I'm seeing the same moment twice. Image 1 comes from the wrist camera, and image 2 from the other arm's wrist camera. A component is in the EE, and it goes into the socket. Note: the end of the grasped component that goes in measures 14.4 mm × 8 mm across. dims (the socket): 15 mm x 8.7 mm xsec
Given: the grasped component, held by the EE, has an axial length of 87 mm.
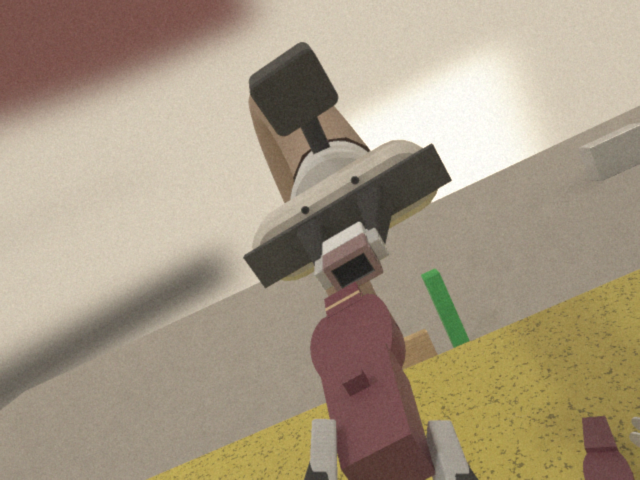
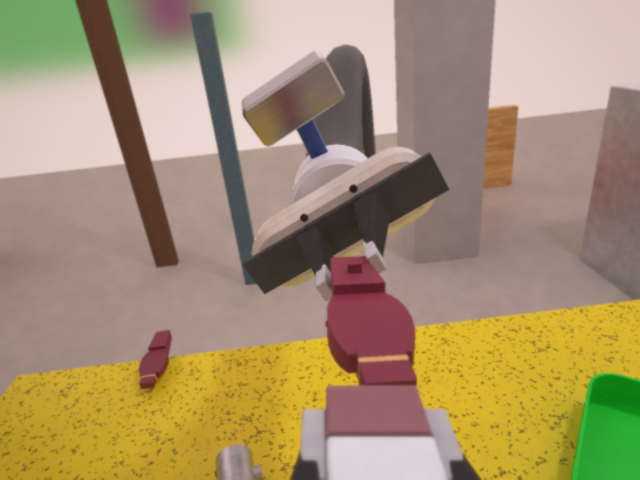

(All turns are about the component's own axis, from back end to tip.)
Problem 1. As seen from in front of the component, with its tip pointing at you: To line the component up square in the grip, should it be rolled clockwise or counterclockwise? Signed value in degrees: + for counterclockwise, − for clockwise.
+30.3
